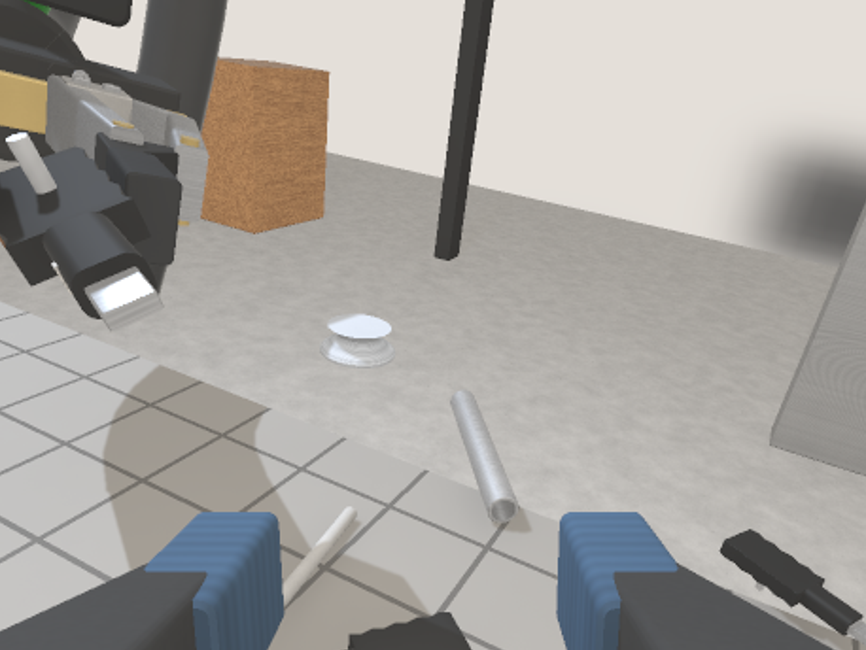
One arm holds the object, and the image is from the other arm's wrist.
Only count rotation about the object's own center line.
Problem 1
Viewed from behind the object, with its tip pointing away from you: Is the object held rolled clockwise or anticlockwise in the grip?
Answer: Clockwise
